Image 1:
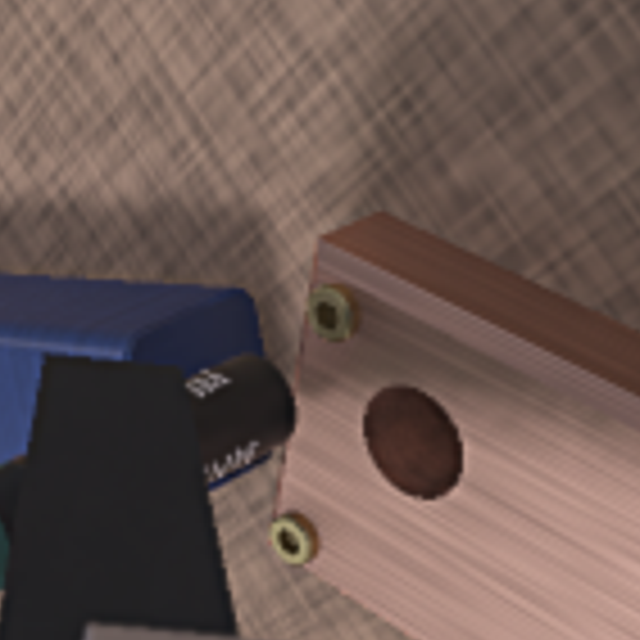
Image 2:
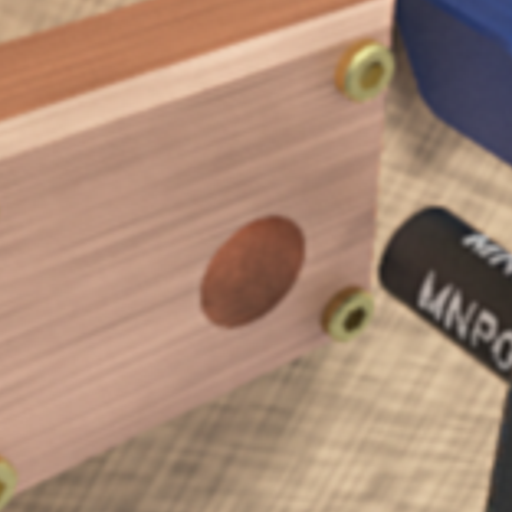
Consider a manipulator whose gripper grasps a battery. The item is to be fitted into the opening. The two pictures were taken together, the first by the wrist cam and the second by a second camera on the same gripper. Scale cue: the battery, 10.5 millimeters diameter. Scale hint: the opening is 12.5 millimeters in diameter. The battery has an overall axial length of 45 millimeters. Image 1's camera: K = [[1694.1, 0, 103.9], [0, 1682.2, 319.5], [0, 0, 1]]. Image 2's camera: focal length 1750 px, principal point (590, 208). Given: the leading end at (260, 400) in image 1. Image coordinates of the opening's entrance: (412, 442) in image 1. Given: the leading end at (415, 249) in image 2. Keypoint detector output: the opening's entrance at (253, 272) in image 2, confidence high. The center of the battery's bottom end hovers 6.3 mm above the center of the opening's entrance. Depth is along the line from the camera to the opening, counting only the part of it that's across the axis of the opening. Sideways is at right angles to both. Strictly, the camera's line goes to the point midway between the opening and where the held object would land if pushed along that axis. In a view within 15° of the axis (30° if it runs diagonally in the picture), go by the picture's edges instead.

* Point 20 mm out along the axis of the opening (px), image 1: (283, 516)
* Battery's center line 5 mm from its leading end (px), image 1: (228, 415)
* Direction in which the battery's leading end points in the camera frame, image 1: [0.72, -0.29, 0.63]
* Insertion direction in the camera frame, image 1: [0.72, -0.30, 0.63]
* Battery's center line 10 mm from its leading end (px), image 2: (483, 299)
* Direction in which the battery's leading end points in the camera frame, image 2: [-0.71, -0.48, 0.51]
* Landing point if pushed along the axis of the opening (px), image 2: (374, 219)
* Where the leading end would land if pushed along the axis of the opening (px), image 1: (299, 380)

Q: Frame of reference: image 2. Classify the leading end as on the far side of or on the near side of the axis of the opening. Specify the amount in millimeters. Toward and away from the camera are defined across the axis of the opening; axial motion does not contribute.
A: 9.8 mm to the far side

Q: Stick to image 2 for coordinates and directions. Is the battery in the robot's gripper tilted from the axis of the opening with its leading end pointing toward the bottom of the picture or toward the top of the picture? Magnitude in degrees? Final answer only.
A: 0°

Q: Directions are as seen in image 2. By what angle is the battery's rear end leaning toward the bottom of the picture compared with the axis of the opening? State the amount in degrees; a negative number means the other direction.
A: 0

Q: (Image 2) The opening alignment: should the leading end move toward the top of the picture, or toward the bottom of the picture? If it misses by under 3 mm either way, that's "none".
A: Down

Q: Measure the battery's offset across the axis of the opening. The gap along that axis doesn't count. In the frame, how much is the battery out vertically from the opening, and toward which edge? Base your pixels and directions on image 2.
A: 11.3 mm, toward the top edge
